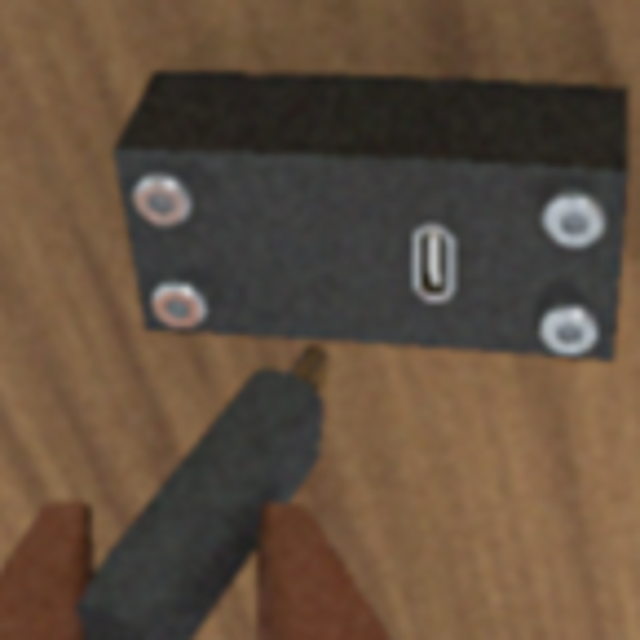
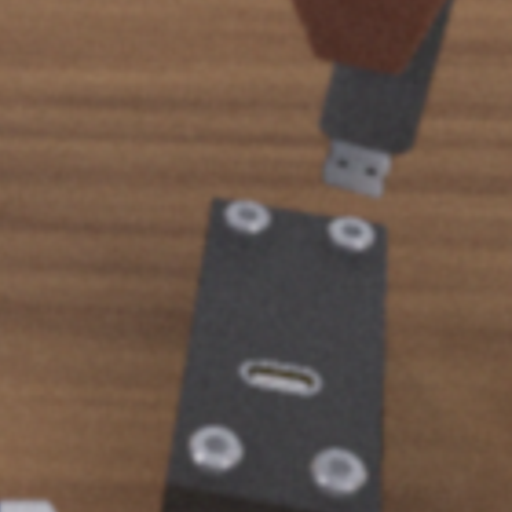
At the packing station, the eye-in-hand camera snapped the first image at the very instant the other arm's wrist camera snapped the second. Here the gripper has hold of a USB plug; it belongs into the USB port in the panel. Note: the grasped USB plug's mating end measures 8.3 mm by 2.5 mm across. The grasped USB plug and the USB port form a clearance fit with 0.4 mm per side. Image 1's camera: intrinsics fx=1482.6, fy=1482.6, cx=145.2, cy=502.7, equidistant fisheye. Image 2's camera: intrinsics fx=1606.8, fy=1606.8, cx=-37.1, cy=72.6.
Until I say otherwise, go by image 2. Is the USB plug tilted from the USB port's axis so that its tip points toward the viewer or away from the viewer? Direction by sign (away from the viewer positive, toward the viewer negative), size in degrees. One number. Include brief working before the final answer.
If it were straight, the USB plug would be seen about 53° from end-on
It's seen about 67° from end-on
Its rear end leans 67 - 53 = 14° away from the viewer, so its tip points toward the viewer
=> -14
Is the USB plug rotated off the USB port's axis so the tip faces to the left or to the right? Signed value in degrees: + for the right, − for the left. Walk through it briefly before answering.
Tip at [351, 187]
10 mm back along its center line: [370, 115]
If it were straight, that would be at [364, 123]
The difference has a component of 4.6 px to the right
At about 8.44 px/mm, that's 4.6 / 8.44 = 0.5 mm
Its rear end leans asin(0.5 / 10) = 3° that way, so its tip points to the left
=> -3
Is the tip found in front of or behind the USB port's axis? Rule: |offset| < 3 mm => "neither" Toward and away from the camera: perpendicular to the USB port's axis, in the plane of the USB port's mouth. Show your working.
Image 2: tip at [351, 187], USB port at [280, 377]
Image 1: tip at [315, 376], USB port at [433, 264]
Let g be the gap along the axis, d the offset away from image 2's camera, and s the offset to the right in image 2
s ≈ 4.1 mm
In image 2 it looks 24.8 mm out along the axis: 0.72 g + 0.7 d - 0.01 s = 24.8
In image 1 it looks -9.2 mm across the axis (right is positive): -1.0 d - 0.1 s = -9.2
Solving: g = 26.0 mm, d = 8.8 mm
=> behind
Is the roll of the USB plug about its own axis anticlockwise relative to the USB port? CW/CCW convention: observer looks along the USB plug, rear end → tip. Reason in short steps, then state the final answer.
Across its tip, its midline runs from [319, 178] to [384, 196]
Matched to the USB port, that would run from [319, 180] to [384, 195]
So it's rolled about 8° clockwise
=> no
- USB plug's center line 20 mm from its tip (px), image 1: [221, 502]
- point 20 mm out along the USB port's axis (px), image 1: [411, 379]
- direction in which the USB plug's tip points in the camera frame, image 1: [0.49, -0.61, 0.62]
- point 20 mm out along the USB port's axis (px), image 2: [302, 262]
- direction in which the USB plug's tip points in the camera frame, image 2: [-0.15, 0.92, 0.37]
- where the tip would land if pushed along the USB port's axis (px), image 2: [320, 339]
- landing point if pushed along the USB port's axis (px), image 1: [356, 224]
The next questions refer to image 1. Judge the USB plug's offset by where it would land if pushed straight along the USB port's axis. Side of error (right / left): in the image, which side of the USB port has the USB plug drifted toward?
Left
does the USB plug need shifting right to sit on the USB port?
yes
